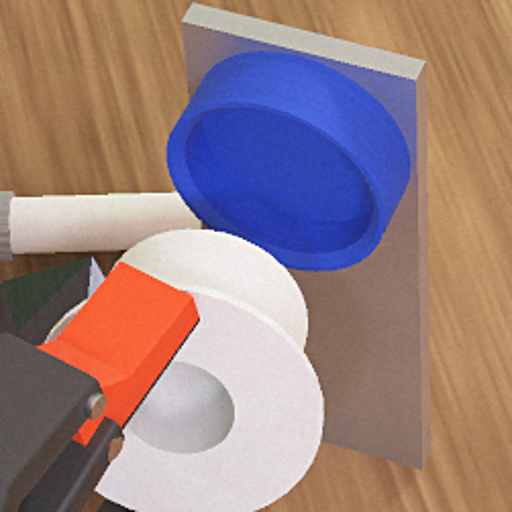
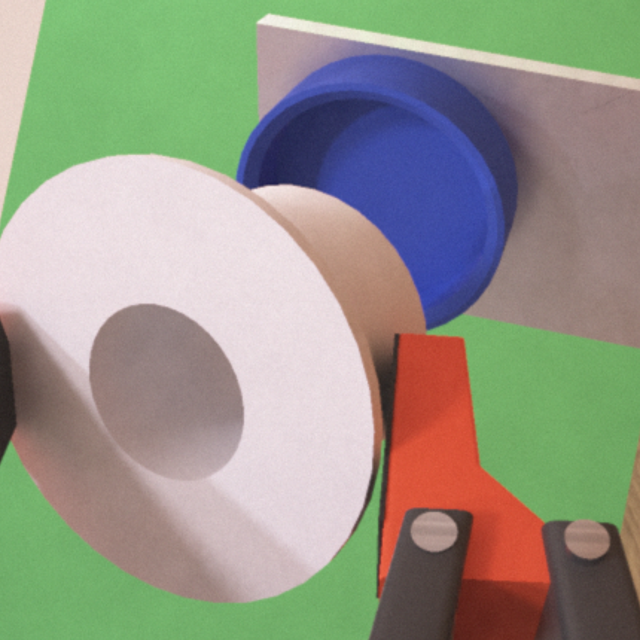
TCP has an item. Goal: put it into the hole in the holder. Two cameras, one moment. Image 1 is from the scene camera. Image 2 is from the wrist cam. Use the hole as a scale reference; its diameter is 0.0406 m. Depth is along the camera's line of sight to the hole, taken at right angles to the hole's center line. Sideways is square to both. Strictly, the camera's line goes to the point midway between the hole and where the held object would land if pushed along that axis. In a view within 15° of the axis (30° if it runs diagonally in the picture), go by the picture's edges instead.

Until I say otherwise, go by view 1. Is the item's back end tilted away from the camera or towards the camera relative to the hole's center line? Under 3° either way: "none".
towards
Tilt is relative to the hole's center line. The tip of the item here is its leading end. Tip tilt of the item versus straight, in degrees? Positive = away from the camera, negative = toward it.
+17°
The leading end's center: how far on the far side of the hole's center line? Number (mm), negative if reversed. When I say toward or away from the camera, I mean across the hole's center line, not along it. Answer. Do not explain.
-0.1
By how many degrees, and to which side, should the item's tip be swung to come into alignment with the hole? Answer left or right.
7 degrees, right
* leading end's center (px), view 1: (205, 314)
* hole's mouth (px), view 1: (274, 188)
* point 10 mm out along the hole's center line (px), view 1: (255, 223)
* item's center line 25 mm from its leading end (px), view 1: (180, 396)
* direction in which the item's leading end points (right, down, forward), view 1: [0.12, -0.49, 0.86]
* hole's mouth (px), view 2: (368, 219)
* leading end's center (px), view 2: (298, 327)
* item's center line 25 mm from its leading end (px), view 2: (183, 384)
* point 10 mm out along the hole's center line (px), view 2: (351, 246)
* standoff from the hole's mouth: 34.7 mm
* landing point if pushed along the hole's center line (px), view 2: (367, 219)
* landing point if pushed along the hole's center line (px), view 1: (274, 188)
